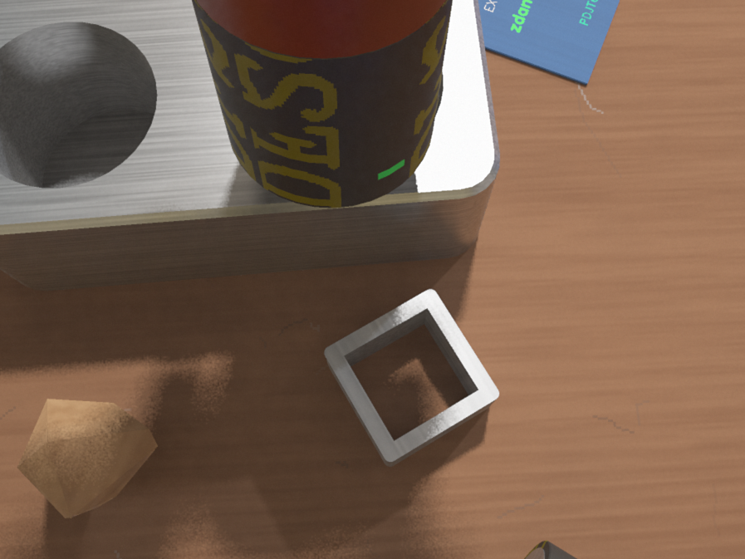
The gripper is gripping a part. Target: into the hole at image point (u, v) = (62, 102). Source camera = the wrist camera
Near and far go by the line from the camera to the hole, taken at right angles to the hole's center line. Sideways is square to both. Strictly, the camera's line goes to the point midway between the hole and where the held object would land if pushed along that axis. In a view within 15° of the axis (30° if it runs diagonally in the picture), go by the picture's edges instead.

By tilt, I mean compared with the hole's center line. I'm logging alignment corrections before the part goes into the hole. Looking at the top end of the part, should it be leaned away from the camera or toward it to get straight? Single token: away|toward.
toward
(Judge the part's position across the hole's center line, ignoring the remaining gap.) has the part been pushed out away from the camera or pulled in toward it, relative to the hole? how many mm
pulled in toward the camera, 31 mm
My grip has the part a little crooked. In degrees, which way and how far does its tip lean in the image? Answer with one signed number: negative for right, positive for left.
5°
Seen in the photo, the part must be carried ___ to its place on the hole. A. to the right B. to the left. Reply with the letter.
B
